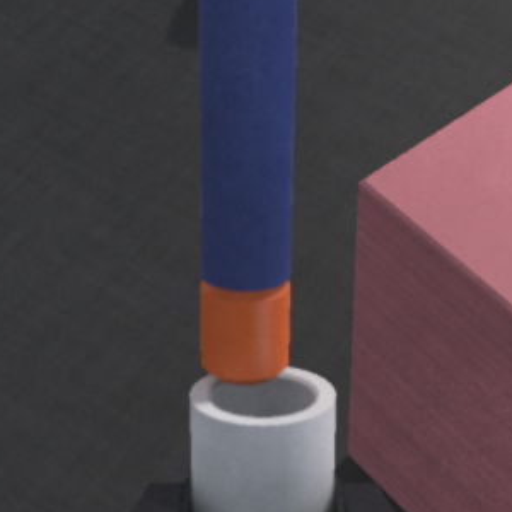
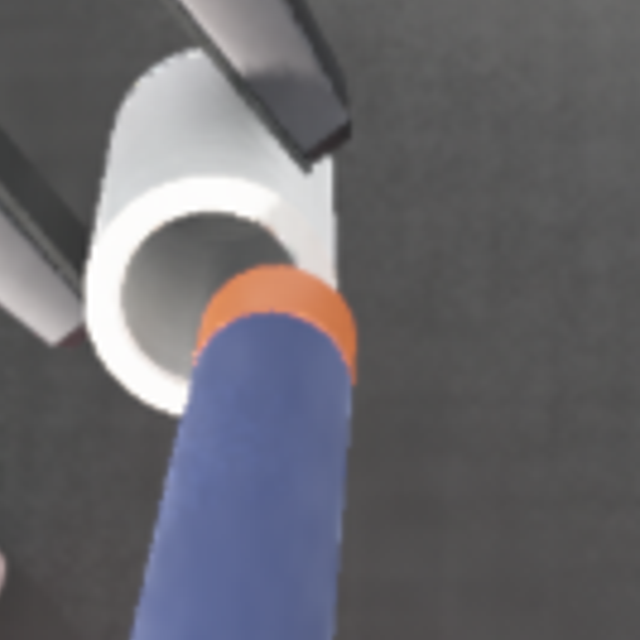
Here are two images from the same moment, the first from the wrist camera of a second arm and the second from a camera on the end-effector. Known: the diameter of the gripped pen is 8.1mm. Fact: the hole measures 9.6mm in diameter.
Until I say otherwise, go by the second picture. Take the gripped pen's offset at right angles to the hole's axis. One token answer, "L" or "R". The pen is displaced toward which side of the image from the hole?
R
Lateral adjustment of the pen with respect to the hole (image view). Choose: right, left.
Left
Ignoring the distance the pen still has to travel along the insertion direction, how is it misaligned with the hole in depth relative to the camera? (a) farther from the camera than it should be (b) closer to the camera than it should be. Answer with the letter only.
a
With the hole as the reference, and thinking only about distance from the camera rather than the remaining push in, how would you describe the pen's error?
Further from the camera than the target
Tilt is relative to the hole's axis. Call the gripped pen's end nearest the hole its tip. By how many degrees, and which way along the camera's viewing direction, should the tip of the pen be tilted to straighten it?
1.6° toward the camera
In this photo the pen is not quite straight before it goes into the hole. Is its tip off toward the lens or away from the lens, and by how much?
Away from the lens, 1.6°
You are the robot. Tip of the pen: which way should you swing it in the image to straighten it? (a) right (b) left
b
